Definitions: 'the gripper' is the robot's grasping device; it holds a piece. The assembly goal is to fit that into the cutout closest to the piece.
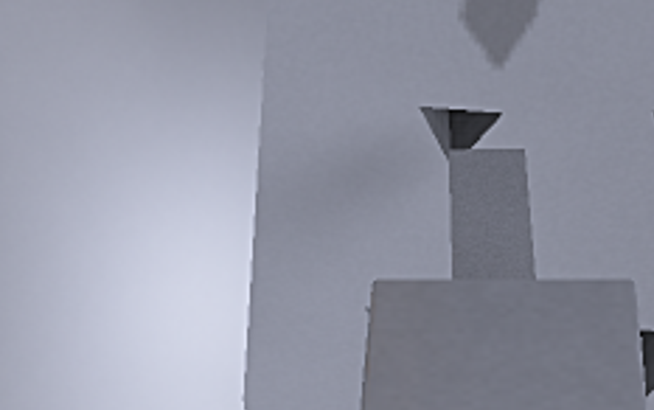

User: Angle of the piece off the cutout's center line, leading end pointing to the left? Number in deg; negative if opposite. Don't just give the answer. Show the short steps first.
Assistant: Leading end at (486, 163)
10 mm back along its center line: (490, 224)
If it were straight, that would be at (492, 225)
The difference has a component of 2.2 px to the left
At about 10.15 px/mm, that's 2.2 / 10.15 = 0.2 mm
Its rear end leans asin(0.2 / 10) = 1° that way, so its leading end points to the right
So: -1

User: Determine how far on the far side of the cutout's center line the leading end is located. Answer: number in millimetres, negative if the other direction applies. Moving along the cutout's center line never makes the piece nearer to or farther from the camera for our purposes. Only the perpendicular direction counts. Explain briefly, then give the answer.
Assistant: Leading end at (486, 163), cutout at (458, 129)
Gap along the axis ≈ 9.6 mm
Pushed straight in, it lands at (481, 109)
Its miss has a component of 18.5 px nearer to the camera
Scale that way ≈ 7.65 px/mm
Offset = 18.5 / 7.65 = 2.4 mm
So: -2.4

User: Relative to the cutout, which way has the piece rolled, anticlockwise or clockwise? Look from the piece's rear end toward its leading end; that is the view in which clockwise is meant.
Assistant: Anticlockwise

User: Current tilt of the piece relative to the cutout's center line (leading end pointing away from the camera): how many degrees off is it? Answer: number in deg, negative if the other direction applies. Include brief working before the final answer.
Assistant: Leading end at (486, 163)
10 mm back along its center line: (490, 224)
If it were straight, that would be at (492, 225)
The difference has a component of 0.8 px nearer to the camera
At about 7.9 px/mm, that's 0.8 / 7.9 = 0.1 mm
Its rear end leans asin(0.1 / 10) = 1° that way, so its leading end points further from the camera
So: +1
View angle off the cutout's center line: 36°
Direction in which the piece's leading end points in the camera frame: [-0.04, -0.67, 0.74]
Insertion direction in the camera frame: [-0.06, -0.67, 0.74]
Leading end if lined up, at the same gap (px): (462, 184)
